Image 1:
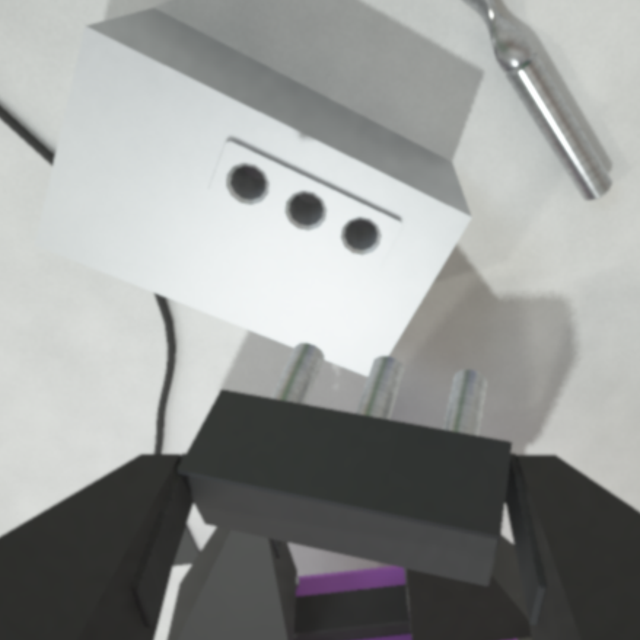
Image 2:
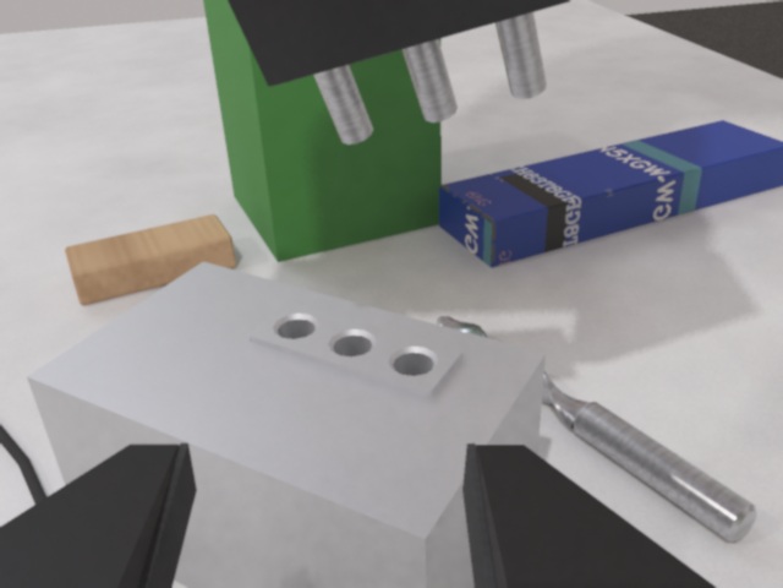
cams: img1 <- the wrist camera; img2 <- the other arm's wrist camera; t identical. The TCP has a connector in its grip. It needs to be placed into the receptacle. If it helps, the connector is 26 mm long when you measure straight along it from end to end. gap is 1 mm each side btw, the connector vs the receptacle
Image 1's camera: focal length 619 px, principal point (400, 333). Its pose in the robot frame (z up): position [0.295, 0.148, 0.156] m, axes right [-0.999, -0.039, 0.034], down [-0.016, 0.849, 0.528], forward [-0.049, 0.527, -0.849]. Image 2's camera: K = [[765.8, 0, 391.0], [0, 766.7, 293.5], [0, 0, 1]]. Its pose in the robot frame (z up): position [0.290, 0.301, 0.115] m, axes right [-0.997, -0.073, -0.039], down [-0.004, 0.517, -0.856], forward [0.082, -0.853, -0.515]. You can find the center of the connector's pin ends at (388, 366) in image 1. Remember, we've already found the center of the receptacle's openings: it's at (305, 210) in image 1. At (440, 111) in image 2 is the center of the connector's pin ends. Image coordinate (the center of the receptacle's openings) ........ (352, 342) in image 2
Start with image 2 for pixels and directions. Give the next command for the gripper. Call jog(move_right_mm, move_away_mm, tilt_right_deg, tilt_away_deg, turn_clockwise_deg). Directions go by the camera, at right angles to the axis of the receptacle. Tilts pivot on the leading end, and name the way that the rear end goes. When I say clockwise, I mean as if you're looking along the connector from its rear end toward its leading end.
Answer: jog(-15.0, 8.5, 15, 14, 26)
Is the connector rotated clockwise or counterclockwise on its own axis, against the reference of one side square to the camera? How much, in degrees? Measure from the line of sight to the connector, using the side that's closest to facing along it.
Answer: Clockwise, 7°
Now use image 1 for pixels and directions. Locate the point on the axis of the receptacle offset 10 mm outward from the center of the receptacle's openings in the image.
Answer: (300, 230)
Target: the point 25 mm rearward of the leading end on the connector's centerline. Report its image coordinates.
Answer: (338, 523)
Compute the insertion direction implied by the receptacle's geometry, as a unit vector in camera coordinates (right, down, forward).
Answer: [-0.03, -0.53, 0.85]
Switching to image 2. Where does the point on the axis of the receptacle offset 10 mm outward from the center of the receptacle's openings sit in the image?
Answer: (348, 293)
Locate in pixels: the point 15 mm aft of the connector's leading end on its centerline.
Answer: (409, 9)
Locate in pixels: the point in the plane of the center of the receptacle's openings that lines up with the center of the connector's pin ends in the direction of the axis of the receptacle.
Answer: (442, 368)
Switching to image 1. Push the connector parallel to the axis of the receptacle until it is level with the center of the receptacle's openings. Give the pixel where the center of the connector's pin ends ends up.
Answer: (384, 245)
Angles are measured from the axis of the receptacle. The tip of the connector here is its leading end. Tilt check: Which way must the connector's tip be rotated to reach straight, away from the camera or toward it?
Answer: The tip must be rotated 17° away from the camera.
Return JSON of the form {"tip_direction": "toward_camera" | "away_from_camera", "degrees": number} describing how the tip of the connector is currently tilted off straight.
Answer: {"tip_direction": "toward_camera", "degrees": 17}
